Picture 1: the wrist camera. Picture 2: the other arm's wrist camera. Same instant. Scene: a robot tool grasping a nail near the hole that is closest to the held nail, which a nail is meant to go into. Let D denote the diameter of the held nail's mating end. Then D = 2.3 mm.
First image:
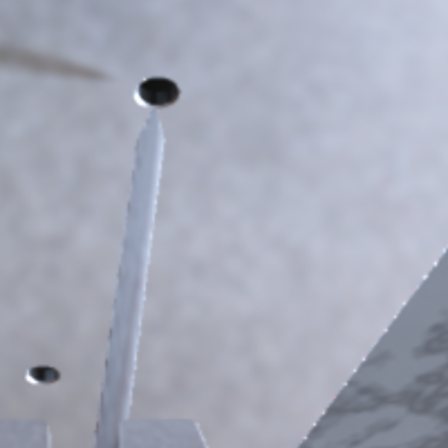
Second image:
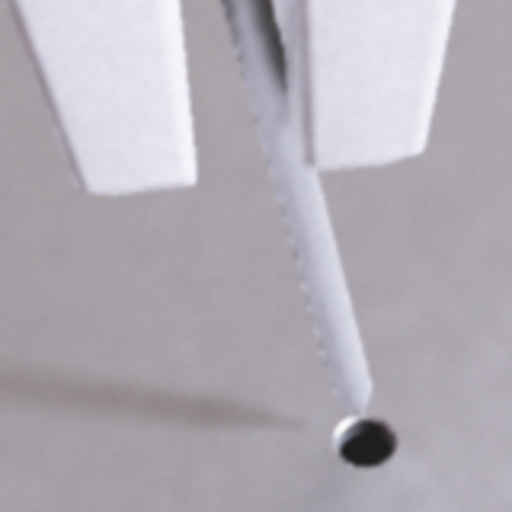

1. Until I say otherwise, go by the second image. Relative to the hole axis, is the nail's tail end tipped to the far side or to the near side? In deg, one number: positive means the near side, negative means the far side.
3
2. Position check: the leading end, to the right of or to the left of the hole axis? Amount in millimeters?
0 mm
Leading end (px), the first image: x=155, y=108
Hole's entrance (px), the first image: x=157, y=93
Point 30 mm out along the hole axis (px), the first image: x=170, y=387
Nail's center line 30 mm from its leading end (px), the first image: x=113, y=415
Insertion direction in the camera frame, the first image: [-0.01, -0.83, 0.56]
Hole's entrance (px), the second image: x=365, y=441
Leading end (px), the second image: x=359, y=415
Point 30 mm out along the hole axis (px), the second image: x=366, y=141
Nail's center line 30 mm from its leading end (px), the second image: x=282, y=134
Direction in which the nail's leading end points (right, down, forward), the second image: [0.28, 0.46, 0.84]
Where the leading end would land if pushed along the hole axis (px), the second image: x=359, y=435
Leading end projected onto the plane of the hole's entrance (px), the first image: x=154, y=88
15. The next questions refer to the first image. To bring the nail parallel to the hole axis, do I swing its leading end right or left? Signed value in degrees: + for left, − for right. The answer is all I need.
8
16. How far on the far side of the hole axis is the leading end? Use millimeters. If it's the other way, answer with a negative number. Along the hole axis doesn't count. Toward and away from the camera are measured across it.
-1
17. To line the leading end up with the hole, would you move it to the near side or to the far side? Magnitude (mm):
Far side, 1 mm
